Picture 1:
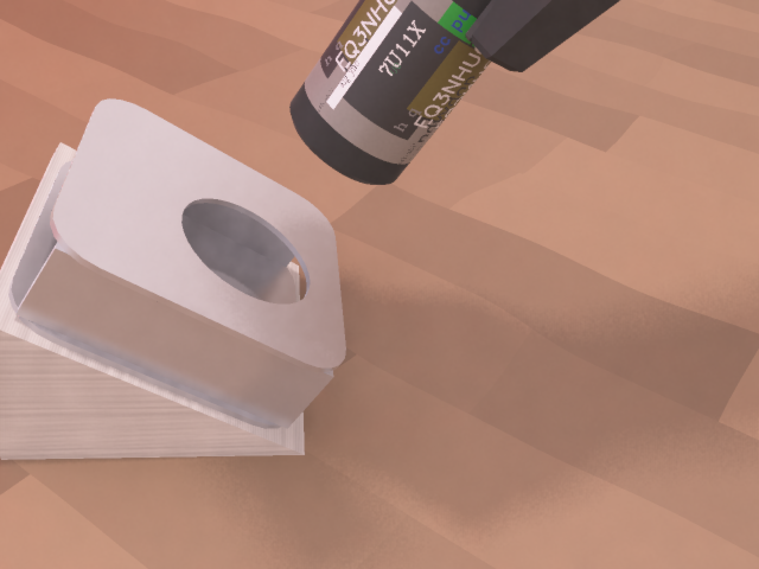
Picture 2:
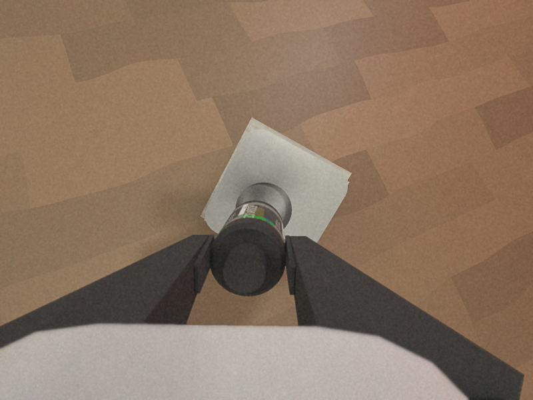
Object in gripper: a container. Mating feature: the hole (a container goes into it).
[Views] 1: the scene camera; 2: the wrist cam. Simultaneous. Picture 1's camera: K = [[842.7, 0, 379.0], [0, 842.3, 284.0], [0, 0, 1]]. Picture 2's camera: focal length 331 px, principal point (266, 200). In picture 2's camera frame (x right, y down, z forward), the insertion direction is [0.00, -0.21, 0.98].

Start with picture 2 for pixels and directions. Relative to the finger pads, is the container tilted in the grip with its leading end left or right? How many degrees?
right, 2°
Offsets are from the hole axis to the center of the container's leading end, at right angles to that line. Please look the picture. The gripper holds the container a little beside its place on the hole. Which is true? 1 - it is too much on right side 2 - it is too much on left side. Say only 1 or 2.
2
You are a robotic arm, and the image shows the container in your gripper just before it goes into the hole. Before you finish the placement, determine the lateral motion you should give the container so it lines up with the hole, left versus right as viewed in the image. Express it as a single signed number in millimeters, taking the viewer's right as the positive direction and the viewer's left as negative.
+4.2 mm
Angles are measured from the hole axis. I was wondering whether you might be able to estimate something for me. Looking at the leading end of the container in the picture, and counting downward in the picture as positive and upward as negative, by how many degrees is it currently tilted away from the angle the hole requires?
+2°
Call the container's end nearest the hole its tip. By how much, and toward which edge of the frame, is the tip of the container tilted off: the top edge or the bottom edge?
2° toward the bottom edge
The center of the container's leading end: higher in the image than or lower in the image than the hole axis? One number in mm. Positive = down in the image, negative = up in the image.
-0.2
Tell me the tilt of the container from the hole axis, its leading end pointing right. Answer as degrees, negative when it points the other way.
2
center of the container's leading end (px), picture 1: (340, 145)
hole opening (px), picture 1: (248, 249)
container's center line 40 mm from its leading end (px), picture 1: (440, 10)
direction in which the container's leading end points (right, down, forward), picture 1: [-0.57, 0.66, 0.48]
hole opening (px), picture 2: (263, 210)
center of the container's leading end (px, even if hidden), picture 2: (255, 226)
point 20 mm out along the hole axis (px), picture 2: (263, 217)
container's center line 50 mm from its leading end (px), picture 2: (248, 255)
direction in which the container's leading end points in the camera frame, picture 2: [0.03, -0.16, 0.99]
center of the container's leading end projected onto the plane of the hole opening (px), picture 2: (257, 210)
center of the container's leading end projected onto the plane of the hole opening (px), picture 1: (253, 260)
